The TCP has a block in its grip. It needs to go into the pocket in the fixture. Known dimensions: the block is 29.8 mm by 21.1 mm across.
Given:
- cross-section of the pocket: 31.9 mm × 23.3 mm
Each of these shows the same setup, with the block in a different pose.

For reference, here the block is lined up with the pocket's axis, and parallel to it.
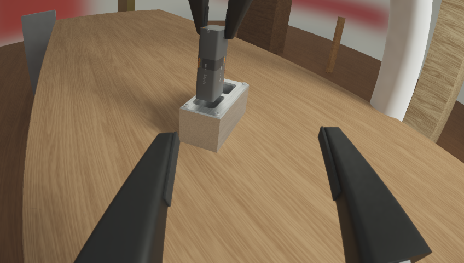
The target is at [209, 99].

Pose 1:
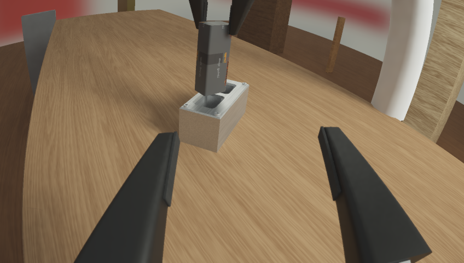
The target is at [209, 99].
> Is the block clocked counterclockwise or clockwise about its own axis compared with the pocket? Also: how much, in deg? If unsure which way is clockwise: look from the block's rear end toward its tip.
29.6° clockwise
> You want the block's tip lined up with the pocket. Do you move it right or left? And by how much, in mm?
0.4 mm left
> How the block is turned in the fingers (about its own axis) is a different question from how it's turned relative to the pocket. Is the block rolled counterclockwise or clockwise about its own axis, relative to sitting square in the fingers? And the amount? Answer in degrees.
28.7° clockwise
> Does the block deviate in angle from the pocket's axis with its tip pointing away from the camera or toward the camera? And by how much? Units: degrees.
0.0°
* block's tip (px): [210, 90]
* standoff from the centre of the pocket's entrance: 9.4 mm

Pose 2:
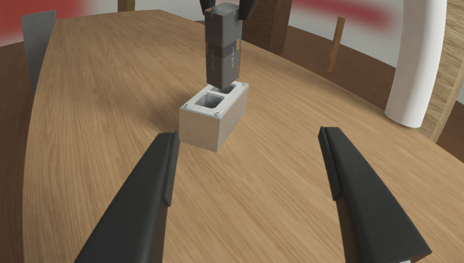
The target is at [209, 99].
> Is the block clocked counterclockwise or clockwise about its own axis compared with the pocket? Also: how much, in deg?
15.8° clockwise
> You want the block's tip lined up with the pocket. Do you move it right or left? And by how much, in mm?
12.9 mm left
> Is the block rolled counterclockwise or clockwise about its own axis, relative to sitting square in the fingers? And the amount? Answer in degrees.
16.5° clockwise
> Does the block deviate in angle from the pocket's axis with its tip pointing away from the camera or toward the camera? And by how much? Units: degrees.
14.3° away
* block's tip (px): [223, 79]
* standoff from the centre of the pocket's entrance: 32.0 mm

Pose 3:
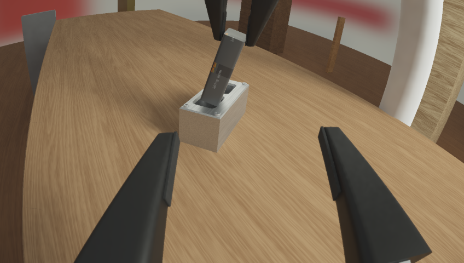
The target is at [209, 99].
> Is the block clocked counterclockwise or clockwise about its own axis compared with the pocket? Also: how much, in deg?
10.6° counterclockwise
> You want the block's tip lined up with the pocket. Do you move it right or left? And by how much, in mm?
3.2 mm left
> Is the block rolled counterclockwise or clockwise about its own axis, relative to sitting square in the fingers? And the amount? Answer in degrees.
10.6° counterclockwise
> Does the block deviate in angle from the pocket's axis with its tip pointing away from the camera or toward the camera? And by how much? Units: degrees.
5.8° away
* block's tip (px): [212, 97]
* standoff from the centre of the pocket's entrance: 4.7 mm

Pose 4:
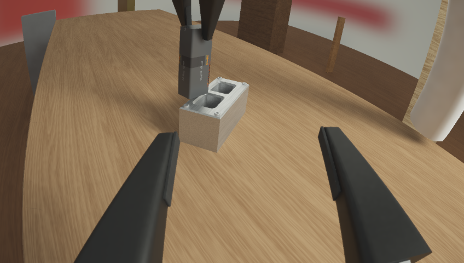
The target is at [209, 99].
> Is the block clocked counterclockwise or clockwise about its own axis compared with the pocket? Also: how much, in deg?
21.8° clockwise
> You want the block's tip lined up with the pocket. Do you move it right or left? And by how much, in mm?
18.3 mm right
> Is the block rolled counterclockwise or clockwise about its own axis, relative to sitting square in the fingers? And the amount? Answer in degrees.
0.7° clockwise
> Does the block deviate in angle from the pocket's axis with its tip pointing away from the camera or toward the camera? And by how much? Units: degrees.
0.8° toward
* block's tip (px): [193, 93]
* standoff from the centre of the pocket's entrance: 3.8 mm

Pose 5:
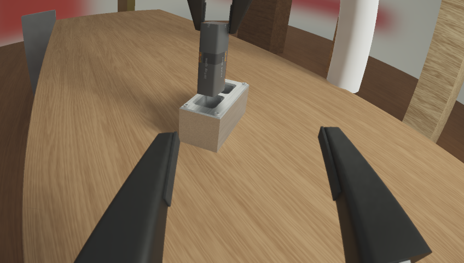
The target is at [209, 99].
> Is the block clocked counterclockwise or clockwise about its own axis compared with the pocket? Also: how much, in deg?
2.7° clockwise
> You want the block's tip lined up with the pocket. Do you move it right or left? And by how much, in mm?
1.5 mm left
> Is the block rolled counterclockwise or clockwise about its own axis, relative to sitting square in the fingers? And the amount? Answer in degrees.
20.7° clockwise
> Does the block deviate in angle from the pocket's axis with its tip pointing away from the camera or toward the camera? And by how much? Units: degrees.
3.9° toward
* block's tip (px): [211, 91]
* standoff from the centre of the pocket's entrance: 9.4 mm

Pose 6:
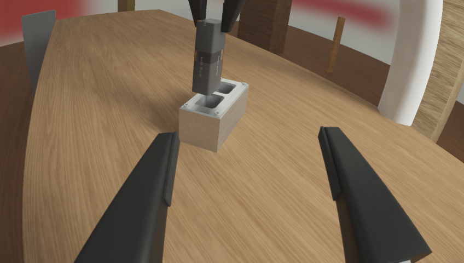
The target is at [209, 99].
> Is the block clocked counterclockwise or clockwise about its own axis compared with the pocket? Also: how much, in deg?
4.2° clockwise
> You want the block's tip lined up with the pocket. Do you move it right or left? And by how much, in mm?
3.9 mm right
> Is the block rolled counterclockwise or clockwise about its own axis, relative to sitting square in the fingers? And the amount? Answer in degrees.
0.0°
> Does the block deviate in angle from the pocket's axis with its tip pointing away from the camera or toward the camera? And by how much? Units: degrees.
0.6° toward
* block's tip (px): [206, 89]
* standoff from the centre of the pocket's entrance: 11.7 mm

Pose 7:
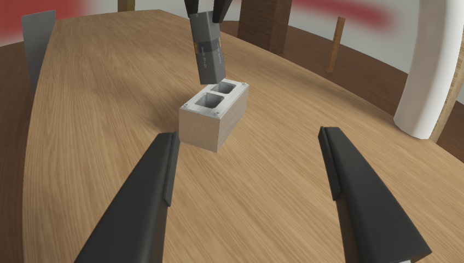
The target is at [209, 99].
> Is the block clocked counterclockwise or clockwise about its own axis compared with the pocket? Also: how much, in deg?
2.7° counterclockwise
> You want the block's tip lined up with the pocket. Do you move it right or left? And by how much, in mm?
3.4 mm left
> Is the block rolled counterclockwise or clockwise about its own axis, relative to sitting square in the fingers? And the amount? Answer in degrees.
17.4° counterclockwise
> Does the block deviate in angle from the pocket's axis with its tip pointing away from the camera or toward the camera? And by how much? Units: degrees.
5.0° toward
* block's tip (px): [213, 80]
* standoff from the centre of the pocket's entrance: 21.0 mm
